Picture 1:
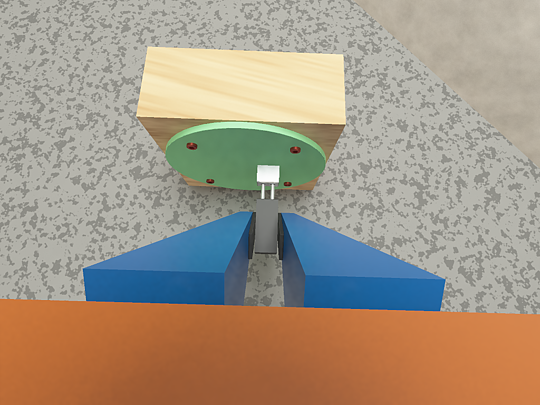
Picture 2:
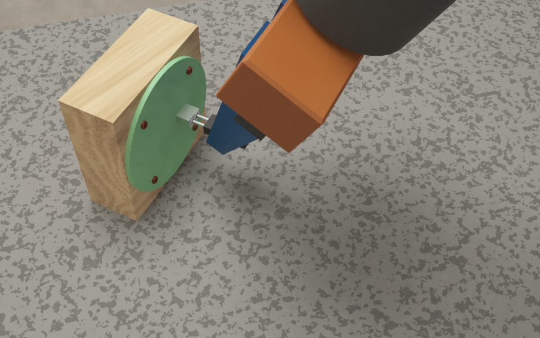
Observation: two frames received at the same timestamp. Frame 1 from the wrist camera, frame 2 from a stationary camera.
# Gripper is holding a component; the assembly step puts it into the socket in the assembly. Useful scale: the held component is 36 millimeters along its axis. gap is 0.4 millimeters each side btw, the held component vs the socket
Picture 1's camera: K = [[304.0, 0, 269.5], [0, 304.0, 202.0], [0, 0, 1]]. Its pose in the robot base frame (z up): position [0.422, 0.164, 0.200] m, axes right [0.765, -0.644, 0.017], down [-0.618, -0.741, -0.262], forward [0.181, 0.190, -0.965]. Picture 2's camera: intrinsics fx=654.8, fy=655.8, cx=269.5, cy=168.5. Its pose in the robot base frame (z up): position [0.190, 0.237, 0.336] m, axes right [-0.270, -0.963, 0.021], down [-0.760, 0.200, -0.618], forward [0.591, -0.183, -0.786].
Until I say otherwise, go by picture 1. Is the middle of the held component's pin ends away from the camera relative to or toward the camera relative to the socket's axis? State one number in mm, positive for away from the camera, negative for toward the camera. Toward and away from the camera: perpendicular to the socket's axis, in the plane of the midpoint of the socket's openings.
-0.1

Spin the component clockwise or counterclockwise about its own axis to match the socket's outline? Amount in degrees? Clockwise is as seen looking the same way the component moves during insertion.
Can't tell exactly from this view: probably between 18 deg clockwise and 11 deg counterclockwise. I'd look again from closer, or from another side.

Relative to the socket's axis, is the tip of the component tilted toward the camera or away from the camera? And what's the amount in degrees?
0 deg

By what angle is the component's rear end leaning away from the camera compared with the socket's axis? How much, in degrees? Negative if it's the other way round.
0

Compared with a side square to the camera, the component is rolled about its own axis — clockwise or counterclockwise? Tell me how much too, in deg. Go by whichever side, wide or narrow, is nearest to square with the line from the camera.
Hard to tell from this view: probably between 18 deg clockwise and 17 deg counterclockwise. A closer look or another angle would help.

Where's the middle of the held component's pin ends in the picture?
(267, 184)

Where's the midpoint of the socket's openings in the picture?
(267, 184)

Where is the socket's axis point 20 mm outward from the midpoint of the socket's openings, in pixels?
(266, 221)

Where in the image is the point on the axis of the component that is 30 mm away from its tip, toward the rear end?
(266, 241)

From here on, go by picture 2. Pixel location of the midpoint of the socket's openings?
(194, 118)

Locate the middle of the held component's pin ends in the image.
(195, 118)

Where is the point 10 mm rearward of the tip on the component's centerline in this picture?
(209, 124)

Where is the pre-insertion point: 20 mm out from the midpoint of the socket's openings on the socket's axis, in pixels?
(224, 130)

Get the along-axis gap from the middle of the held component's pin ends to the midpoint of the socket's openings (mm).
0.2 mm

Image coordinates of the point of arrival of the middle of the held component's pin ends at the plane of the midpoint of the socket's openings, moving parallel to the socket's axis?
(195, 118)

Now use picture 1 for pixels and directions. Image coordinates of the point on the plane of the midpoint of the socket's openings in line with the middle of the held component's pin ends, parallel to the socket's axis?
(267, 184)
